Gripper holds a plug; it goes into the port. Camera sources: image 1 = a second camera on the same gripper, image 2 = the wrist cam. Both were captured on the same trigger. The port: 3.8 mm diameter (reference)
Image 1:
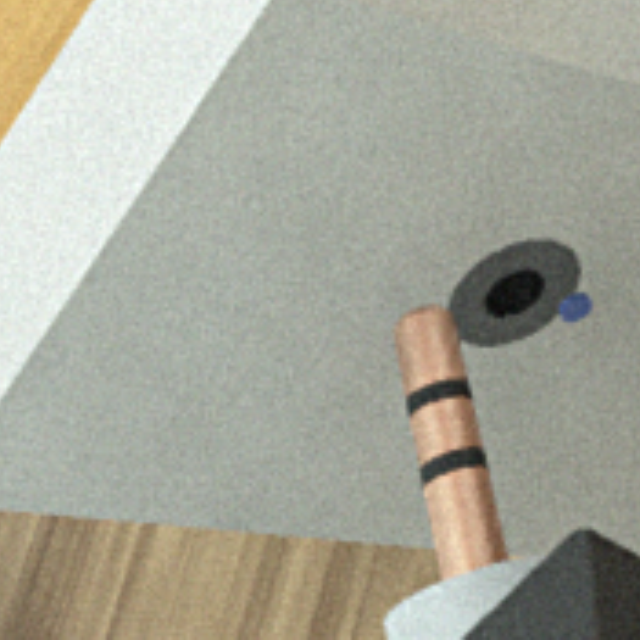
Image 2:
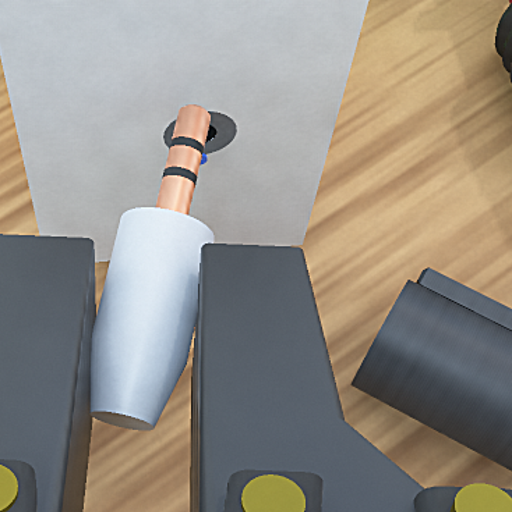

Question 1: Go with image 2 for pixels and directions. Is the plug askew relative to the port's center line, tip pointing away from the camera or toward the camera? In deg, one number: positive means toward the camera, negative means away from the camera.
+5
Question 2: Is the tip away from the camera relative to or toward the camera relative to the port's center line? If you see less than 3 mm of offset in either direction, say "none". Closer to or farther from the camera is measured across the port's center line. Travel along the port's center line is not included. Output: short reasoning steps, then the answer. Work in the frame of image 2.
Image 2: tip at (195, 110), port at (200, 133)
Image 1: tip at (421, 314), port at (514, 293)
Let g be the gap along the axis, d the offset away from image 2's camera, and s the offset to the right in image 2
s ≈ -0.1 mm
In image 2 it looks -2.5 mm out along the axis: 0.82 g + 0.57 d = -2.5
In image 1 it looks -5.1 mm across the axis (right is positive): 0.71 d + 0.7 s = -5.1
Solving: g = 1.9 mm, d = -7.1 mm
Answer: Toward
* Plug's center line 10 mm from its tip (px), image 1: (462, 507)
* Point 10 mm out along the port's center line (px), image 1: (579, 440)
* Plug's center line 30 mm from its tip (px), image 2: (132, 376)
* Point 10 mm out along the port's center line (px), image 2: (210, 209)
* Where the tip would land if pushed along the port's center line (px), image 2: (193, 95)
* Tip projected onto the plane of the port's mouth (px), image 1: (410, 287)
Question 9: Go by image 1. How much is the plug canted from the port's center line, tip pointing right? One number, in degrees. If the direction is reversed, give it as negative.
+9
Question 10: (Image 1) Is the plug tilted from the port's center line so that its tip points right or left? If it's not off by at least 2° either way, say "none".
Right
